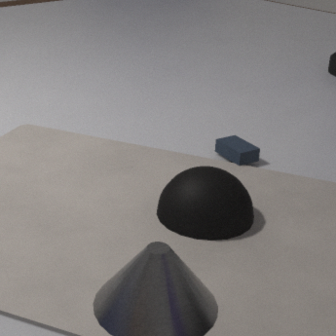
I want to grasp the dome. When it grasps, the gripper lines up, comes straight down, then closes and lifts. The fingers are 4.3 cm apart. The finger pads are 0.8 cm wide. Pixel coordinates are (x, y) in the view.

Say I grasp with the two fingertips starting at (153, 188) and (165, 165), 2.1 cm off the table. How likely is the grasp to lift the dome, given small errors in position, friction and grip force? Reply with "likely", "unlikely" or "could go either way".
unlikely
